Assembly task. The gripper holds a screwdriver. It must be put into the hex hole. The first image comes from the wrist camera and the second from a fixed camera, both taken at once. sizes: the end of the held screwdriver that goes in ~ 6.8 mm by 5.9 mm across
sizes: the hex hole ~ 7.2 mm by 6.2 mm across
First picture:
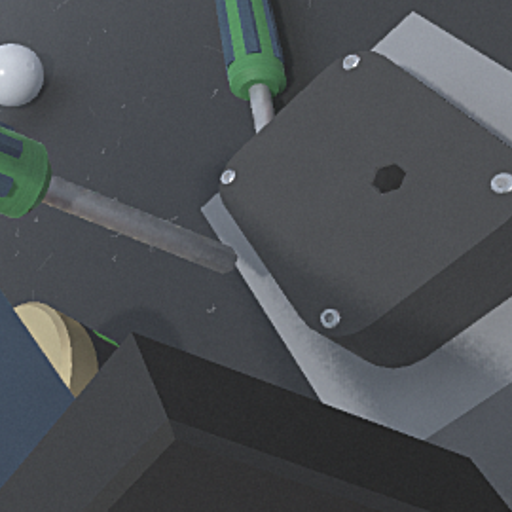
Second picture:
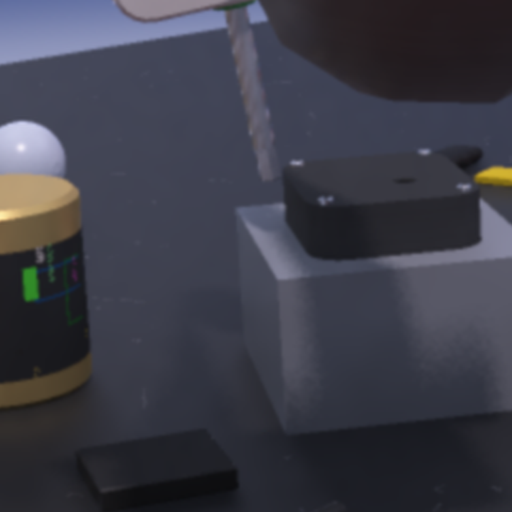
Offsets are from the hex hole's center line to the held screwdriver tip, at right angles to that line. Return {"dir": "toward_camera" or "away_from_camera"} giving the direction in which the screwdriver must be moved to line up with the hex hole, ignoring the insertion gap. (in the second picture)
{"dir": "toward_camera"}
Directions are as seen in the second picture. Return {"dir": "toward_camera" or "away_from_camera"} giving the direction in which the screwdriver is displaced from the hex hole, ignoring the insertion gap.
{"dir": "away_from_camera"}
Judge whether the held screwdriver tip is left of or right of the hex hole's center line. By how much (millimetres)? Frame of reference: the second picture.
Left, 40 mm
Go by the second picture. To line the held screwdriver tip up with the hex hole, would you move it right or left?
Right
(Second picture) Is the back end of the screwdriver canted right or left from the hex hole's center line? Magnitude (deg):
Left, 8°
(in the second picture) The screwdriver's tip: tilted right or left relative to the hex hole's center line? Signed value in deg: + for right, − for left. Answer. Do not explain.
8
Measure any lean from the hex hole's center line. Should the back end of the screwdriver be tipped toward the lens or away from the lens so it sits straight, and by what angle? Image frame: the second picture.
Away from the lens, 2°
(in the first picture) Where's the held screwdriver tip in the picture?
(228, 260)
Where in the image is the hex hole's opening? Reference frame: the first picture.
(387, 177)
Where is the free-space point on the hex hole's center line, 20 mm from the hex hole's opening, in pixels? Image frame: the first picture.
(320, 133)
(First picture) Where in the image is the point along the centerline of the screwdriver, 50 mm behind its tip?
(49, 189)
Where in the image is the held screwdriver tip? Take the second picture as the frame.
(271, 178)
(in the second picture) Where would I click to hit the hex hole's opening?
(405, 180)
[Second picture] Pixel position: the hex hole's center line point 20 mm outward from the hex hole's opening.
(402, 114)
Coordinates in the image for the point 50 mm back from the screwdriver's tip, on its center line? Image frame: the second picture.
(237, 16)
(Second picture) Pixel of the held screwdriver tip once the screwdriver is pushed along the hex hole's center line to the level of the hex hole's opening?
(271, 184)
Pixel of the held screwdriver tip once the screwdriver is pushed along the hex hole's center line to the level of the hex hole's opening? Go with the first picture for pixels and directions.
(234, 264)
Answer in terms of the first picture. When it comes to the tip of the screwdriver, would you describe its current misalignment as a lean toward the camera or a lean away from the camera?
Toward
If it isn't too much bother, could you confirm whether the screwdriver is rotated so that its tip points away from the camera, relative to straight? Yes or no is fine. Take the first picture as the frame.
No
